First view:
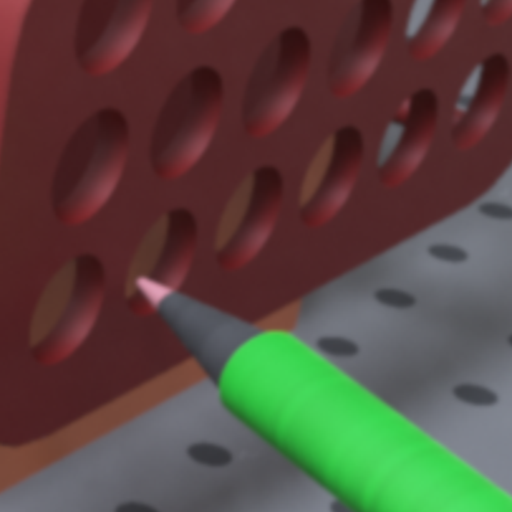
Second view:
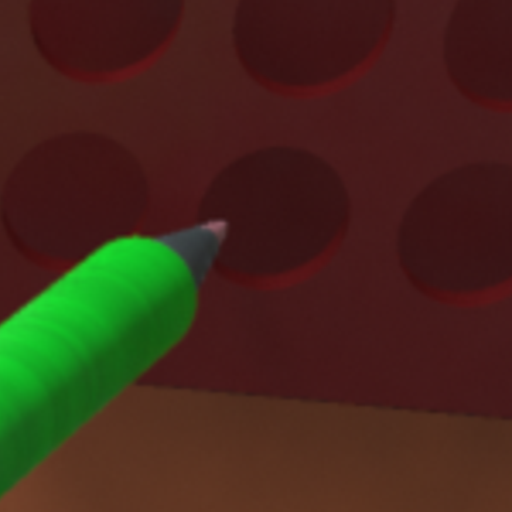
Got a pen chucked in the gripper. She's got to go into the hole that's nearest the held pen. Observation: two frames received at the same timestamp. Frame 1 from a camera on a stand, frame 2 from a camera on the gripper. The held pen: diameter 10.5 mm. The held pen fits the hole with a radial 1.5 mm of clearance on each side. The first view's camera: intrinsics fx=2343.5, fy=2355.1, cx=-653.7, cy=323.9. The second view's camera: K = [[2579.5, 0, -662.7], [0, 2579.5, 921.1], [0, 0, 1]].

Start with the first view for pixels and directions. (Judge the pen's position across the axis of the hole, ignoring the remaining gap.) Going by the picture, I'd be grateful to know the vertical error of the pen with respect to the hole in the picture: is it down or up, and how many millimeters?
Down, 3.0 mm
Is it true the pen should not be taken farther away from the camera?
No
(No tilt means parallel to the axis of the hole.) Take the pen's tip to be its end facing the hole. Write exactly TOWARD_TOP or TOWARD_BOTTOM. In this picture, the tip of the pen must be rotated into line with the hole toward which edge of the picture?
TOWARD_BOTTOM
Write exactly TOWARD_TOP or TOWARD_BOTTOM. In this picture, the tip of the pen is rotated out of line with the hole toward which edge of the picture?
TOWARD_TOP
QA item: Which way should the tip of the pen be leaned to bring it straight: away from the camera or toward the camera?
The tip should be leaned 17° toward the camera.
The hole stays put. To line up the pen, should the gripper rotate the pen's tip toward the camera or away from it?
Rotate the tip 17° toward the camera.
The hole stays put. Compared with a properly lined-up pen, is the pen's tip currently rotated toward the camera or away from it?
The tip is rotated 17° away from the camera.
